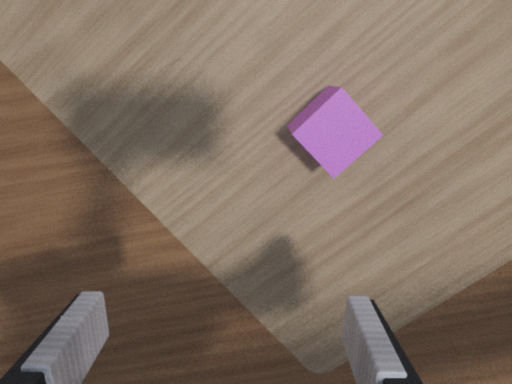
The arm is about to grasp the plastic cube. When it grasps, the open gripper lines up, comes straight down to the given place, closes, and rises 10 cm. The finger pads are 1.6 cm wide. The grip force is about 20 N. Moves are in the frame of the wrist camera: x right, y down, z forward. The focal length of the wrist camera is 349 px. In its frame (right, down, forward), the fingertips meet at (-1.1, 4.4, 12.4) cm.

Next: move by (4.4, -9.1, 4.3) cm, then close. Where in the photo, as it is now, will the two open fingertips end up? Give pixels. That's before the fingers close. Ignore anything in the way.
(236, 91) and (412, 94)

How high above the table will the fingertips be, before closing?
1.9 cm

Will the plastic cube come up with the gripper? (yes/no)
no

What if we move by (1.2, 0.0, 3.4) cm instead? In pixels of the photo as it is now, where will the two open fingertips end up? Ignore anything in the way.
(165, 287) and (351, 290)

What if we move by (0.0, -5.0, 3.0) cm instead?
(135, 177) and (326, 181)
